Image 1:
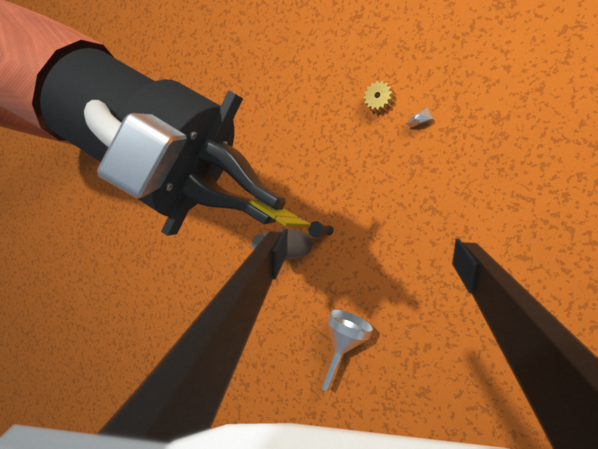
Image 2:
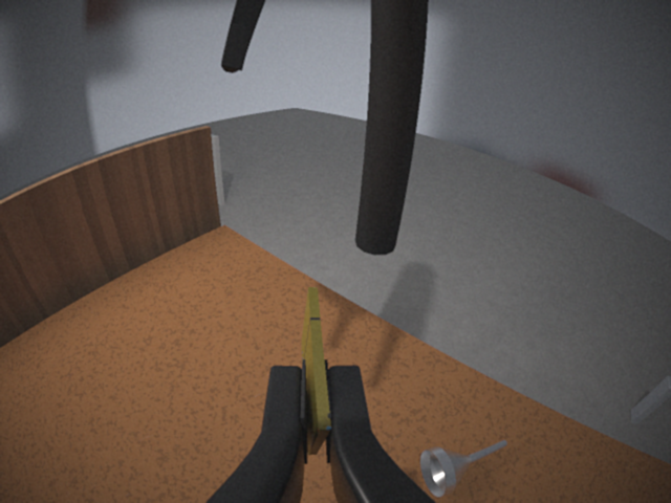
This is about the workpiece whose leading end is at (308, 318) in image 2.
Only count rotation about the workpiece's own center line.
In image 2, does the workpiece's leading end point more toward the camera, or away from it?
away
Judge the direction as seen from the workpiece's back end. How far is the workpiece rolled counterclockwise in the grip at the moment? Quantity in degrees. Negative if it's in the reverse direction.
-6
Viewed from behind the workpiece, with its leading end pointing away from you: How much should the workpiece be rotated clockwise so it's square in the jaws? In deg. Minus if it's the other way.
-6
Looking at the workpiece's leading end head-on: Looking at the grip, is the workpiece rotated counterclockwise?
yes
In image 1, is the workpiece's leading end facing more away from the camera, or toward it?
toward
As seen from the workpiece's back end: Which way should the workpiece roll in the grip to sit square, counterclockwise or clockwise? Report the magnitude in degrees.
counterclockwise, 6 degrees
